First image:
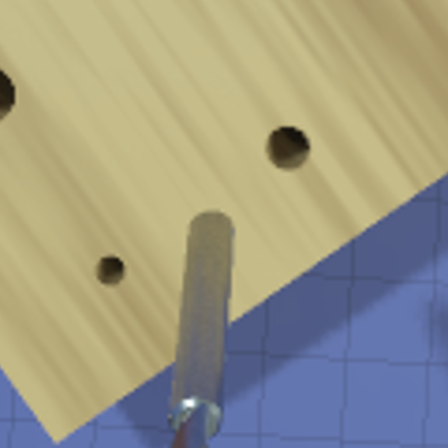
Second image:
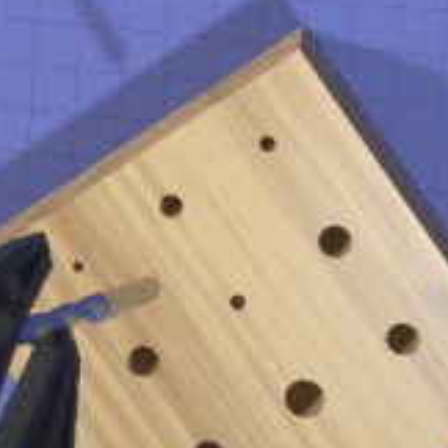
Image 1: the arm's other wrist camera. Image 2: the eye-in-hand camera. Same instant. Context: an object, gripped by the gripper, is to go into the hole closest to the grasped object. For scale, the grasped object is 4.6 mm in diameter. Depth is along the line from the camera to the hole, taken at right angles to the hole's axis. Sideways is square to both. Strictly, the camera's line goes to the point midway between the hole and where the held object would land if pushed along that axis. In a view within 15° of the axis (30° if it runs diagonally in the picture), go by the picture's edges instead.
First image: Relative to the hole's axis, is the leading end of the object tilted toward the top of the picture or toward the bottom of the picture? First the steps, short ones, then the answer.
Leading end at (211, 227)
30 mm back along its center line: (196, 414)
If it were straight, that would be at (155, 308)
The difference has a component of 112.4 px toward the bottom of the picture
At about 11.54 px/mm, that's 112.4 / 11.54 = 9.7 mm
Its back end leans asin(9.7 / 30) = 19° that way, so its leading end points toward the top of the picture
=> up
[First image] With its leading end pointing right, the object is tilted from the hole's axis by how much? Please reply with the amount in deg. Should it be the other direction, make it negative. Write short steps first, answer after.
Leading end at (211, 227)
30 mm back along its center line: (196, 414)
If it were straight, that would be at (155, 308)
The difference has a component of 36.0 px right
At about 11.71 px/mm, that's 36.0 / 11.71 = 3.1 mm
Its back end leans asin(3.1 / 30) = 6° that way, so its leading end points left
=> -6
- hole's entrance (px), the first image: (287, 148)
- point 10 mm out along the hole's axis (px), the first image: (277, 164)
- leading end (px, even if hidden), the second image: (149, 289)
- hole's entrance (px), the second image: (171, 206)
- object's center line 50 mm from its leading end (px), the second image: (53, 324)
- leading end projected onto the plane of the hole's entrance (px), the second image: (182, 206)
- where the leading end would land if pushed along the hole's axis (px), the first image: (265, 149)
